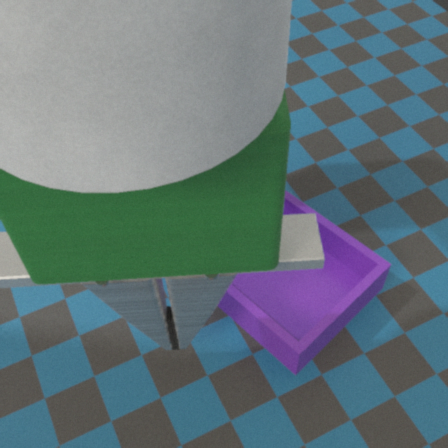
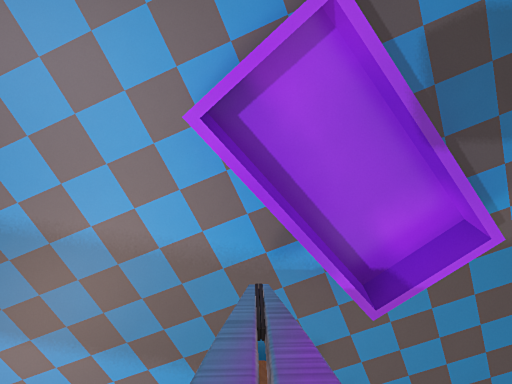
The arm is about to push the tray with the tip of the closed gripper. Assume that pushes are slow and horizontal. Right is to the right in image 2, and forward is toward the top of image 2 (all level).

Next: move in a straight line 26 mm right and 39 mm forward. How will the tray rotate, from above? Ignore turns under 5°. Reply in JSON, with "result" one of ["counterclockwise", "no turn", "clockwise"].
{"result": "no turn"}
